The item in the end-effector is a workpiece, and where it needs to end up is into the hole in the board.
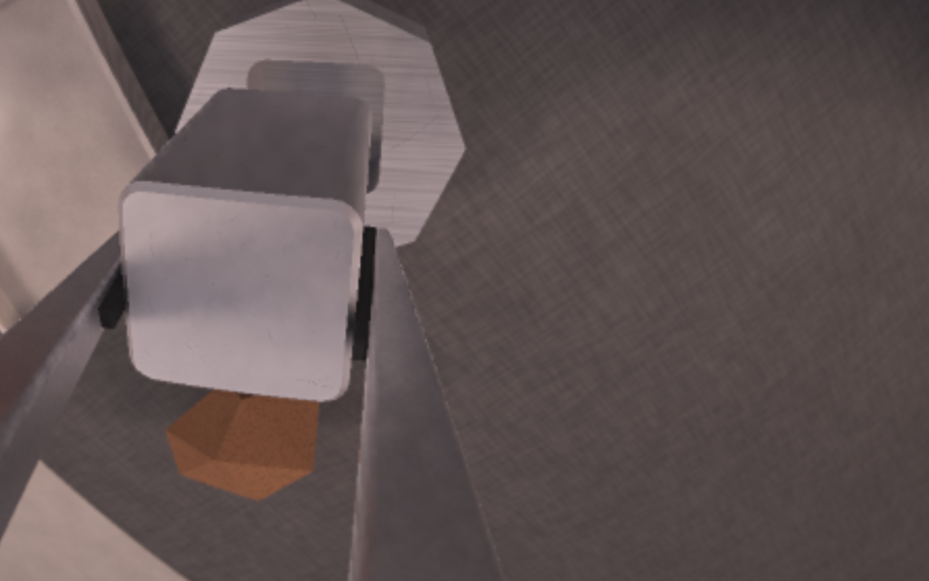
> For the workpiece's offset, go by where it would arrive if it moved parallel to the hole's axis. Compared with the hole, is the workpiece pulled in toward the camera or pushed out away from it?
Pulled in

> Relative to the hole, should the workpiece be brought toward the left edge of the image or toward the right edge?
It should be brought toward the right edge.
